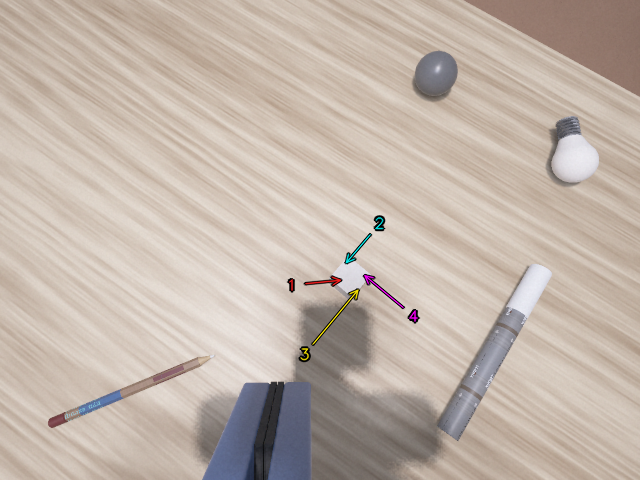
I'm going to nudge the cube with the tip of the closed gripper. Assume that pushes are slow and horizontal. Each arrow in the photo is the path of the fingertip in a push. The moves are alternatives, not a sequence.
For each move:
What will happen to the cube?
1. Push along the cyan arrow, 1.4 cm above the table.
It slides, and turns counterclockwise by about 40° (seen from above).
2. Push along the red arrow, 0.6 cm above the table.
It slides along with almost no turn.
